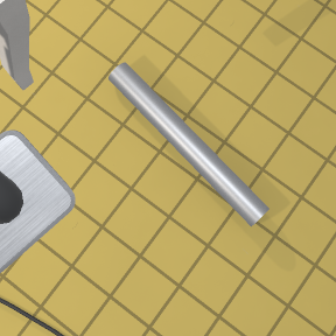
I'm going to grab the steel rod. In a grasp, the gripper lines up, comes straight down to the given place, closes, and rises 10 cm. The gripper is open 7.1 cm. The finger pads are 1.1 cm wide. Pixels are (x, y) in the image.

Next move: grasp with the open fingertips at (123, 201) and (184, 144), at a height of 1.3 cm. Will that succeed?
No
